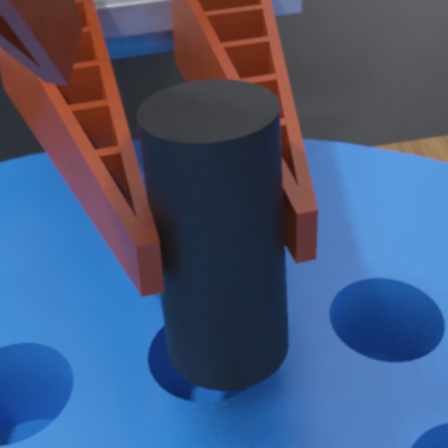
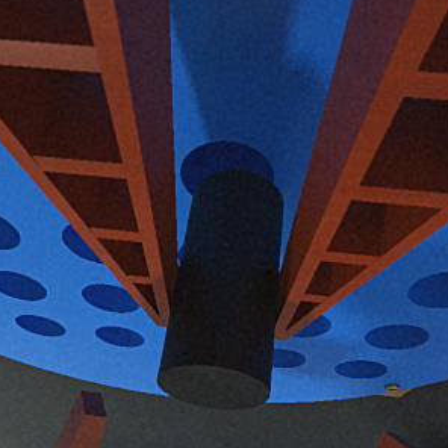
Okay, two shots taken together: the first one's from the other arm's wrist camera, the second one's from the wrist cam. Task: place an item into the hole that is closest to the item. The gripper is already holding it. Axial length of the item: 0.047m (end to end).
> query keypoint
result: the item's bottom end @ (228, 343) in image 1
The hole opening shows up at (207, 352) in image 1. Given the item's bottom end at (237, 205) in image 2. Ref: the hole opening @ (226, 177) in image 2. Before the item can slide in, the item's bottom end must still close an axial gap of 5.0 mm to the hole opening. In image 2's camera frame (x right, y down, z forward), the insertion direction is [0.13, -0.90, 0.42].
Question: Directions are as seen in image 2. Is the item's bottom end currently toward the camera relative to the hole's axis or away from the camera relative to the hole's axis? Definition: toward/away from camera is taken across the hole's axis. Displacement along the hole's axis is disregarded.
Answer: away
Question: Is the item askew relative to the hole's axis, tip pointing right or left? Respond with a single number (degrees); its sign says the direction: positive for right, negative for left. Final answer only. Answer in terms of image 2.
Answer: 1.0
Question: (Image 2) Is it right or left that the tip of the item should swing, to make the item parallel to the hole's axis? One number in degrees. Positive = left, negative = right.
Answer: 1.0
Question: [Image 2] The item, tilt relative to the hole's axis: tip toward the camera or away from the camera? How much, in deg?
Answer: away, 3.6°
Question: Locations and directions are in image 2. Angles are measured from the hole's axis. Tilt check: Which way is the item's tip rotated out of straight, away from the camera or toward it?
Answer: The tip is rotated 3.6° away from the camera.
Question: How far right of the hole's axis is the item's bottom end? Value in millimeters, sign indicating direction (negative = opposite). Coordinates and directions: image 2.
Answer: 3
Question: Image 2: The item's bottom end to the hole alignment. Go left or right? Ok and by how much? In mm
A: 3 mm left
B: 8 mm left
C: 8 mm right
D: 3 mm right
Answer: A
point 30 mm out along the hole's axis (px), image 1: (199, 224)
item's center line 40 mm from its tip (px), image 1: (211, 148)
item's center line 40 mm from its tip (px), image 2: (217, 356)
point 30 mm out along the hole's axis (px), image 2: (212, 287)
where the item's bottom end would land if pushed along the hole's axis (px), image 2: (239, 189)
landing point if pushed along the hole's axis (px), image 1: (229, 362)
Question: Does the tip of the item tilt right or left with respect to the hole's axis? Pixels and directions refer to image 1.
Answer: right
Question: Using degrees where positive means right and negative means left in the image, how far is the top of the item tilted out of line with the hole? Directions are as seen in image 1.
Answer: -1.7°
